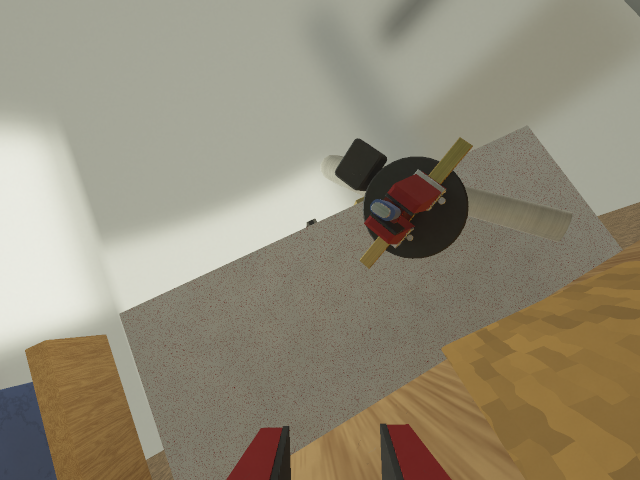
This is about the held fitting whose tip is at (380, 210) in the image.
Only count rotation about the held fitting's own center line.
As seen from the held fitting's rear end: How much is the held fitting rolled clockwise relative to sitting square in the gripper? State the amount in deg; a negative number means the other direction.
5
